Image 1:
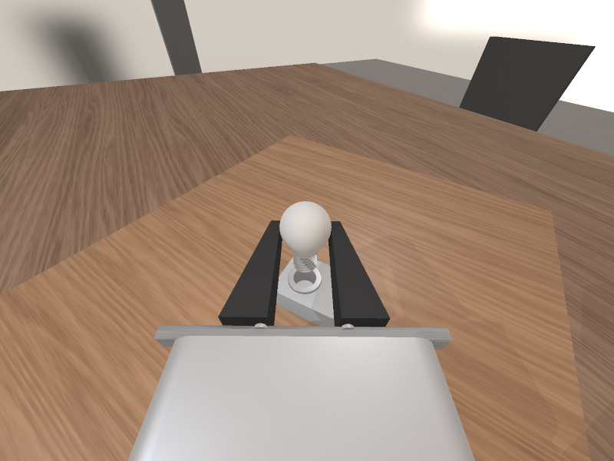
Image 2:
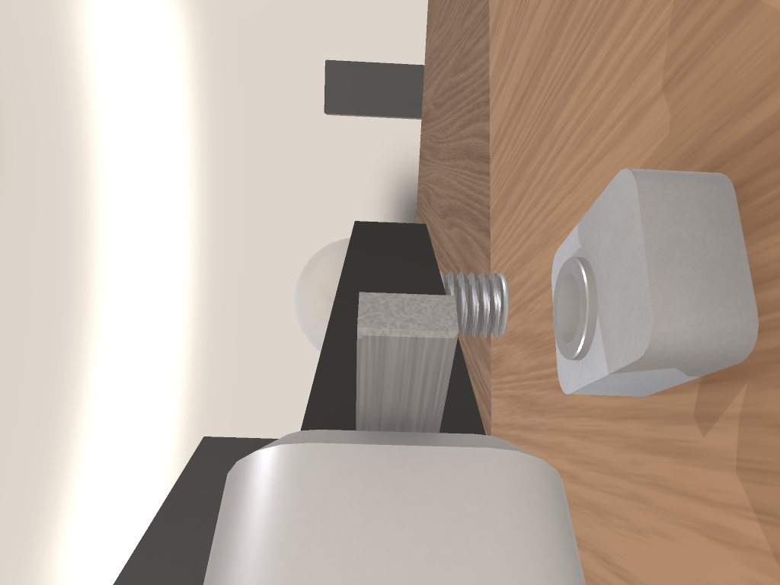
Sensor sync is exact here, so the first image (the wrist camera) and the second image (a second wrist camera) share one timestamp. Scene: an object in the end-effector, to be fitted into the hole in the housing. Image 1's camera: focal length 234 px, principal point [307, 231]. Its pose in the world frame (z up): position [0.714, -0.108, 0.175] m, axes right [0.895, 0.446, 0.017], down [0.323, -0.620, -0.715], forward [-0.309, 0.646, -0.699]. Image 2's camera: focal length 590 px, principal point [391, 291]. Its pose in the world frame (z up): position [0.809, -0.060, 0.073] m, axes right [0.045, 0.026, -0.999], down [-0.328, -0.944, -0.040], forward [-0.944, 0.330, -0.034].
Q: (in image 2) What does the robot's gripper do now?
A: It's lined up and straight, so push it straight in.
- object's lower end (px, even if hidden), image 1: [305, 263]
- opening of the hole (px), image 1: [304, 277]
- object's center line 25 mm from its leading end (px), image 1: [305, 240]
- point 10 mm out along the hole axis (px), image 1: [305, 269]
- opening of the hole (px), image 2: [568, 308]
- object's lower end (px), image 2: [502, 305]
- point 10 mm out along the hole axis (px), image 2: [529, 306]
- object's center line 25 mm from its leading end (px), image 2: [404, 302]
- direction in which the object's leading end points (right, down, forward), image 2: [1.00, 0.04, 0.03]
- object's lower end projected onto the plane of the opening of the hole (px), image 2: [568, 308]
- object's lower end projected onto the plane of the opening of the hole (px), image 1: [304, 277]
